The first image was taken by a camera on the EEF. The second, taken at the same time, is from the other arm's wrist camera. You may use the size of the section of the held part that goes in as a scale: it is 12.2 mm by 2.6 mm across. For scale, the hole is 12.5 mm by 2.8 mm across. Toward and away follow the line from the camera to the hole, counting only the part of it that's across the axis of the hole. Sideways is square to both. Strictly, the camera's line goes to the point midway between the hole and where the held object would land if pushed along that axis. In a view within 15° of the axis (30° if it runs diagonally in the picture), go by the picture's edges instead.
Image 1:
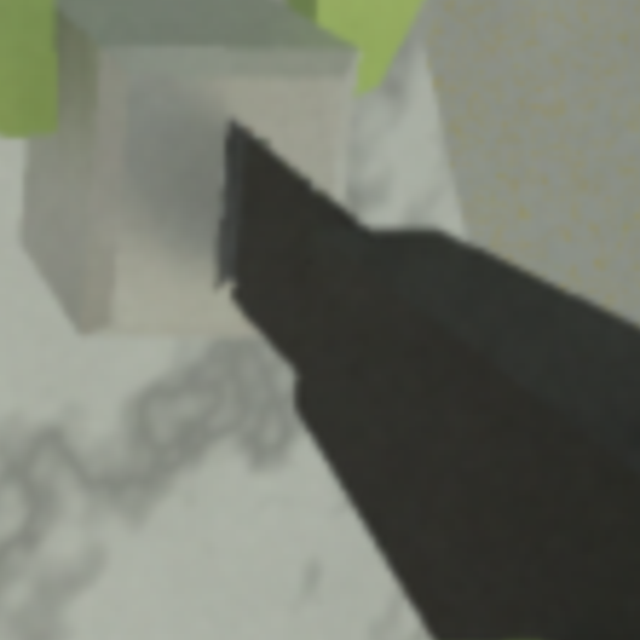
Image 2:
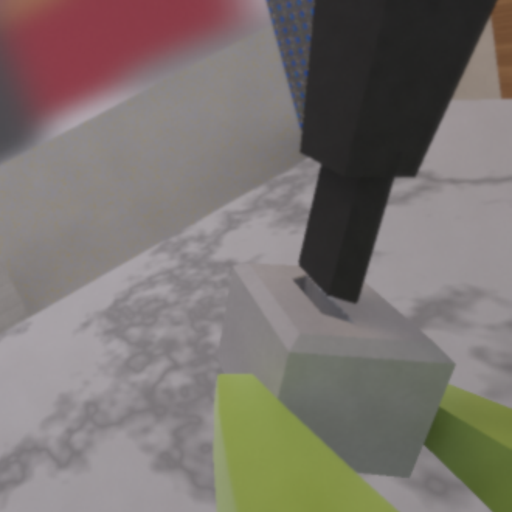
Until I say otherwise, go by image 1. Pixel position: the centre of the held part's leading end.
(256, 217)
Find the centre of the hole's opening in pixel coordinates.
(242, 204)
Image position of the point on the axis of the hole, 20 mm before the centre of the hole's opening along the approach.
(369, 323)
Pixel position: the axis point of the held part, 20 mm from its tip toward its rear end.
(389, 341)
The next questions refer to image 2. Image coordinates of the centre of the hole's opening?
(317, 295)
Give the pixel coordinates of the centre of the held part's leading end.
(321, 280)
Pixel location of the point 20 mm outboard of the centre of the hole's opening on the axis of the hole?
(352, 158)
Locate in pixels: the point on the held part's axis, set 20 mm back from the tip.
(357, 139)
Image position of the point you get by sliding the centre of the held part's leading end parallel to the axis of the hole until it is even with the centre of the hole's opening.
(317, 295)
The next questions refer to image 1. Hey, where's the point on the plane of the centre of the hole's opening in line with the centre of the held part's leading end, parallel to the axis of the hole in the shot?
(242, 204)
